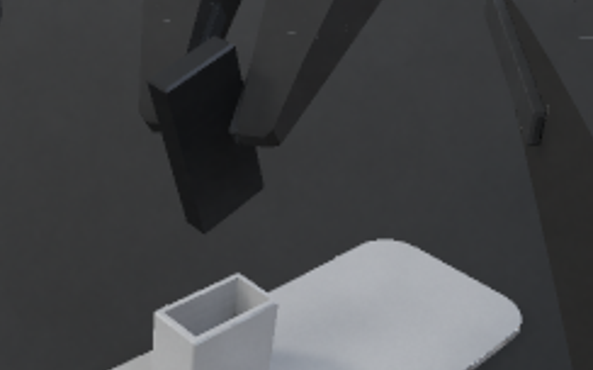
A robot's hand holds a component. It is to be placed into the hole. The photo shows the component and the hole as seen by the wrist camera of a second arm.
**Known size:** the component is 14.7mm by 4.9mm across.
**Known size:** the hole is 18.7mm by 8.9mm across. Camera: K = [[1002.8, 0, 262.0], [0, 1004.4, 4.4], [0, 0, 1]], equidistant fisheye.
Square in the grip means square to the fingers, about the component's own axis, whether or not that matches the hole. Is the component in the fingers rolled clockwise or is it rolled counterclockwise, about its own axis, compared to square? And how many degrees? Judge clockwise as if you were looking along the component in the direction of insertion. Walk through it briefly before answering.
Across its leading end, its midline runs from (198, 228) to (253, 185)
Square in the fingers, that would run from (212, 234) to (239, 180)
So it's rolled about 27° clockwise
Answer: Clockwise, 27°
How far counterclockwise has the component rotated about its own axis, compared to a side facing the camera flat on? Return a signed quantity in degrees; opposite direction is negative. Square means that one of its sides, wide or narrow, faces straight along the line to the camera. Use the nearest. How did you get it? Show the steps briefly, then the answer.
Across its leading end, its midline runs from (198, 228) to (253, 185)
Square to the camera, that would run from (189, 215) to (263, 197)
So it's rolled about 32° counterclockwise
Answer: 32
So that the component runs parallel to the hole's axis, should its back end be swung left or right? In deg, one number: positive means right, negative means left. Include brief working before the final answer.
Leading end at (226, 206)
30 mm back along its center line: (195, 78)
If it were straight, that would be at (241, 54)
The difference has a component of 43.0 px left
At about 6.08 px/mm, that's 43.0 / 6.08 = 7.1 mm
Its back end leans asin(7.1 / 30) = 14° that way, so its leading end points right
Answer: 14
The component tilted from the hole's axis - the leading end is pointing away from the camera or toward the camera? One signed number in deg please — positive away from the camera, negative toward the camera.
15
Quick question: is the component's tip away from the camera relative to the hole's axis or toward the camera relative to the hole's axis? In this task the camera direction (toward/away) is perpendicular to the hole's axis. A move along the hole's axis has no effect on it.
Away
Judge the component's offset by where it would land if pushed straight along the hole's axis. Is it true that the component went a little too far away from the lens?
Yes
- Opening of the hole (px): (217, 305)
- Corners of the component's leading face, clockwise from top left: (190, 223), (246, 180), (261, 189), (205, 233)
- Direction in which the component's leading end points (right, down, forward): [0.14, 0.81, 0.56]
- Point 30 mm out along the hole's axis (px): (232, 165)
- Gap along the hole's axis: 18.0 mm
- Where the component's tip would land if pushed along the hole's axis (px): (218, 286)
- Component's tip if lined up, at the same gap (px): (226, 224)
